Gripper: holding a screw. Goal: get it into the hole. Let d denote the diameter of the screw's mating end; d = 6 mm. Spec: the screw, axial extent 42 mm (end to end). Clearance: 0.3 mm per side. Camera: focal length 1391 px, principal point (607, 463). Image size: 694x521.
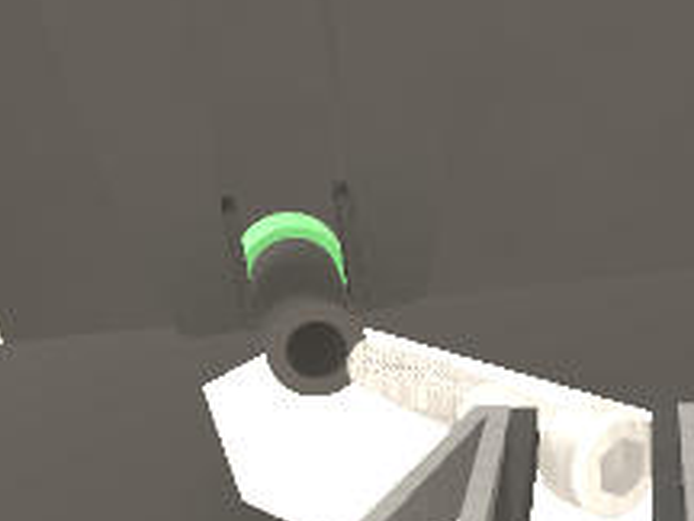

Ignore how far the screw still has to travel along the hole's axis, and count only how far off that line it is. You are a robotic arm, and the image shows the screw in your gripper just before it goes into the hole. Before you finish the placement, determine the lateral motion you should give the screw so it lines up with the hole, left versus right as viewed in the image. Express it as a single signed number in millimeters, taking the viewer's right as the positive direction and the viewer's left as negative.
-5.0 mm
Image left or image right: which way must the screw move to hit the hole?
Image left
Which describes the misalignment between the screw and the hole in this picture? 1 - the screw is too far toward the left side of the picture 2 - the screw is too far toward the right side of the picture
2
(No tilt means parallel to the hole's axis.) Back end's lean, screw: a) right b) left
a
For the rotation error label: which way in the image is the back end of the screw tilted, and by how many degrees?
Right, 21.9°
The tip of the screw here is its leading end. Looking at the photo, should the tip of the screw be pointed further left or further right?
It should be pointed further right.
